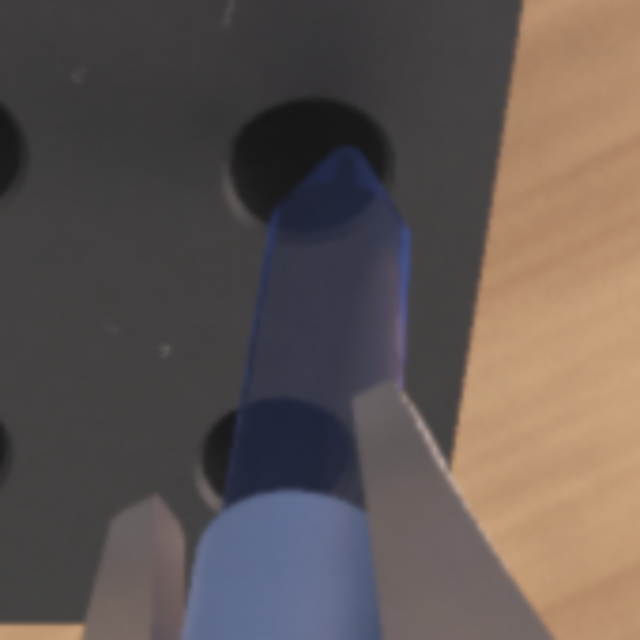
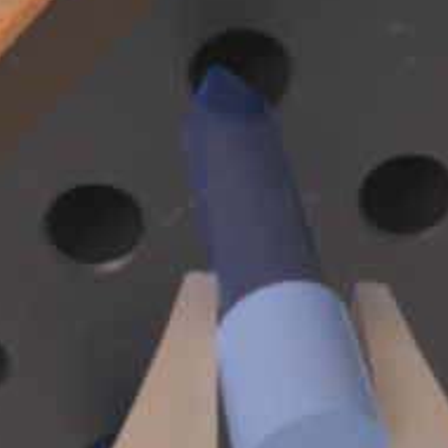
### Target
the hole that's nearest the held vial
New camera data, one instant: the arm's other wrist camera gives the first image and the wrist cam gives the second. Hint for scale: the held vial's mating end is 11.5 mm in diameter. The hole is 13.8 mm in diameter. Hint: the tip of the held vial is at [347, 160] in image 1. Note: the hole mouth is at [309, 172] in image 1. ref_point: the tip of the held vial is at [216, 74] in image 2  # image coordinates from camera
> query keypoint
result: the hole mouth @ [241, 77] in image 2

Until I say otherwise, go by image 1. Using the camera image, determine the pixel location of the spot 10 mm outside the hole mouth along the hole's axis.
[319, 247]
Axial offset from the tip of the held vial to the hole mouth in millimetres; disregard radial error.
0.4 mm
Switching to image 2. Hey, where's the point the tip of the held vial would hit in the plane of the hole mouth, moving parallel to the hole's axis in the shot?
[216, 72]
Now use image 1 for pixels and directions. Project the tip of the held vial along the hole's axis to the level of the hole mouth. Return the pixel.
[346, 157]
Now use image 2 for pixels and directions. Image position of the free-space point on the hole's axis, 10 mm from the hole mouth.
[243, 121]
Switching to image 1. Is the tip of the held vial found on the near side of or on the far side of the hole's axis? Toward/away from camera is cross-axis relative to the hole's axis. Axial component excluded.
near side
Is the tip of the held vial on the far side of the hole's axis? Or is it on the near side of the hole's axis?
near side
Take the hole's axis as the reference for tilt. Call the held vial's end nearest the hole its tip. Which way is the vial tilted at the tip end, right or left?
Right
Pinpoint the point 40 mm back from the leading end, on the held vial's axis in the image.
[305, 547]
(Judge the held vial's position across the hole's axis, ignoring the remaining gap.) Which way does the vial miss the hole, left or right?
right
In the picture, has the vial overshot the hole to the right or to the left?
It has overshot to the right.
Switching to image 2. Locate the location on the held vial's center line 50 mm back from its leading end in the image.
[300, 404]
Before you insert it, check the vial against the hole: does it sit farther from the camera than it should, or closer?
Closer
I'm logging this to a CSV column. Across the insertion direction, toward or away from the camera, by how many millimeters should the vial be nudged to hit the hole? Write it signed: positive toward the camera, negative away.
-0.8
